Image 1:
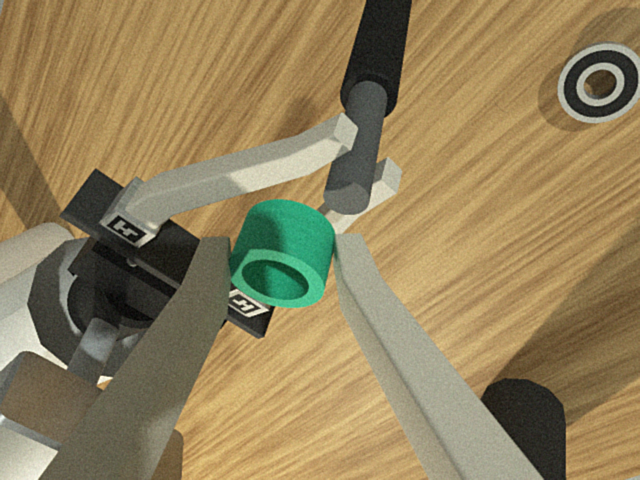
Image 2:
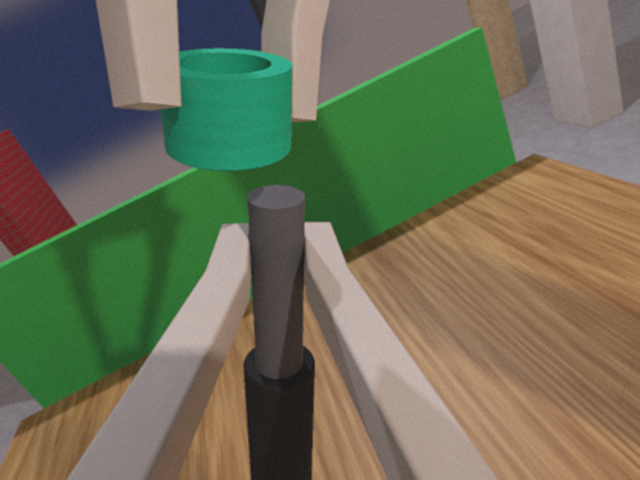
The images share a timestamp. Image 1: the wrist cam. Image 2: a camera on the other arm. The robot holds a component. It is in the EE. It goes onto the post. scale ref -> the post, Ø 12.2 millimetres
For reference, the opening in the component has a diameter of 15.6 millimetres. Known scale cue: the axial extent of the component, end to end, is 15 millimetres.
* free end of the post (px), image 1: (346, 198)
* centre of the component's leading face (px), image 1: (290, 230)
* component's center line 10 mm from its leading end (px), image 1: (280, 263)
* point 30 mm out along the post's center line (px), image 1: (325, 292)
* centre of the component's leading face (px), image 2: (229, 146)
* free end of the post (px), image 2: (276, 196)
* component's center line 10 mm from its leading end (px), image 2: (226, 91)
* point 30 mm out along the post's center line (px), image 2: (273, 46)
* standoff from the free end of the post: 13.7 mm
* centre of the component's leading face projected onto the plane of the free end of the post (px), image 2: (233, 213)
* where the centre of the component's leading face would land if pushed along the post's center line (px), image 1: (302, 192)
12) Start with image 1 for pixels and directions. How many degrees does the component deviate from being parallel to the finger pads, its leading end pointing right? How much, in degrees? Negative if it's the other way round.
+15
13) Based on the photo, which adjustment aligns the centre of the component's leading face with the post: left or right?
right
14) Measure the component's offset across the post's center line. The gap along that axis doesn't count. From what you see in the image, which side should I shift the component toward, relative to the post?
The right
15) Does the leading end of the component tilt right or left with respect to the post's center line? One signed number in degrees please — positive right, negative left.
0
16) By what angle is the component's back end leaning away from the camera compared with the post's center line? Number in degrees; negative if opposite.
+3
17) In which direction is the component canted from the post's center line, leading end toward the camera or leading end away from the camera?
toward
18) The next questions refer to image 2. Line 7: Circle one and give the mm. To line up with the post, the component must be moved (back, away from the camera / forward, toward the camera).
Back, away from the camera, 7.6 mm
